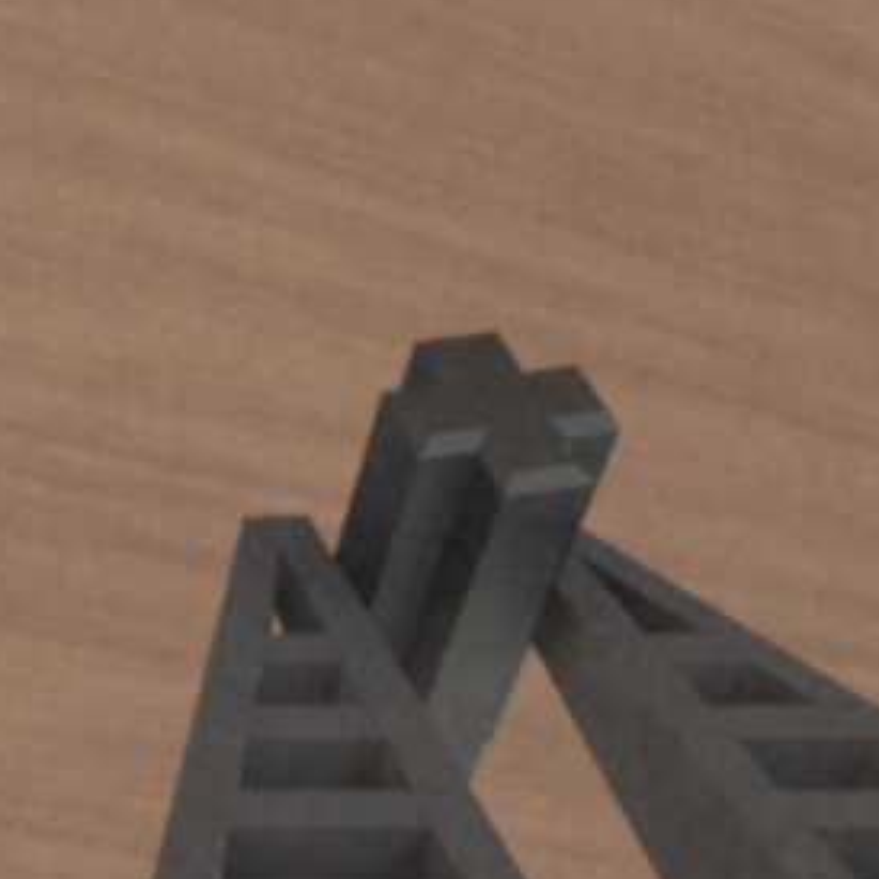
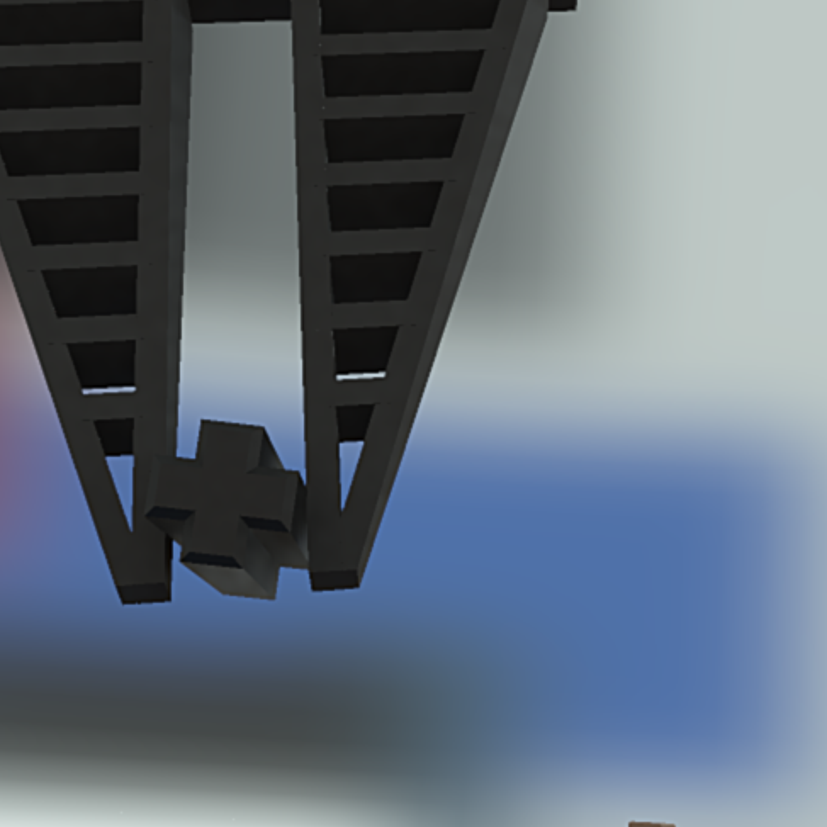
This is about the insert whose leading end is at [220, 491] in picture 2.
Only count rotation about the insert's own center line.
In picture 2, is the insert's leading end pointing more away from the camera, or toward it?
toward

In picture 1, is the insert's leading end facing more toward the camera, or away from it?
away

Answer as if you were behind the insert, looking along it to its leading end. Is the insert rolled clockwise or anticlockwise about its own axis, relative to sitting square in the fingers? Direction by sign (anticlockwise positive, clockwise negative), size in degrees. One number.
10
